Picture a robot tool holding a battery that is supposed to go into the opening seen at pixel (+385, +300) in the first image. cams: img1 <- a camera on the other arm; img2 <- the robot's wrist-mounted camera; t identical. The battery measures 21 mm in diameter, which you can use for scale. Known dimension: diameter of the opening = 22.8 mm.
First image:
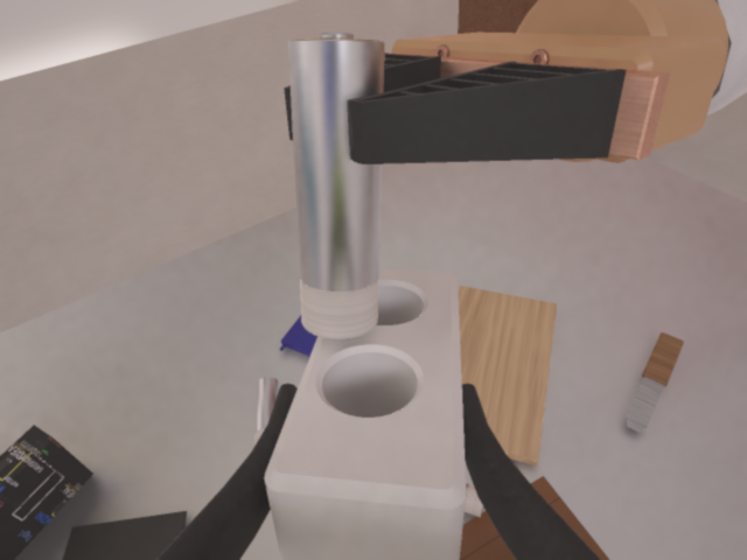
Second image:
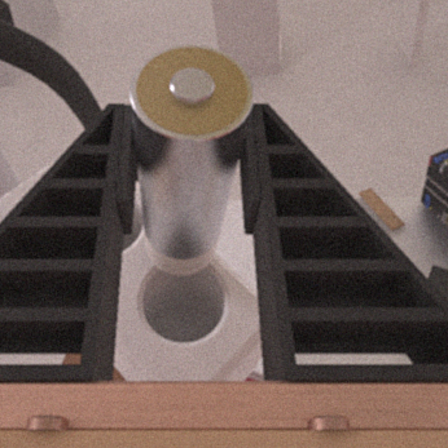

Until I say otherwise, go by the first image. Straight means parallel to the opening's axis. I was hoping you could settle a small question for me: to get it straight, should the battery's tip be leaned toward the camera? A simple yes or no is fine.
No
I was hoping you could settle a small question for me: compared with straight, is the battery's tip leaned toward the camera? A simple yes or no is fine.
Yes
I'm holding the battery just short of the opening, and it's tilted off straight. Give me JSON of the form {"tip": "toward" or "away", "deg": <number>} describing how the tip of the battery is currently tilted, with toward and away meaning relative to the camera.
{"tip": "toward", "deg": 5}
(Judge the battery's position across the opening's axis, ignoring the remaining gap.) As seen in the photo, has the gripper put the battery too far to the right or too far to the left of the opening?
It has put it too far to the left.
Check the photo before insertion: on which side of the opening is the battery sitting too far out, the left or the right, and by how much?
The left, 13.3 mm
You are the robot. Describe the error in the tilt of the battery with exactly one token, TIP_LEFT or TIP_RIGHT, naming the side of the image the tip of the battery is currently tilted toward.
TIP_LEFT
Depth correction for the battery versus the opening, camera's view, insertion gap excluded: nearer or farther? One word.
farther
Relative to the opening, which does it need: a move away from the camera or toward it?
away
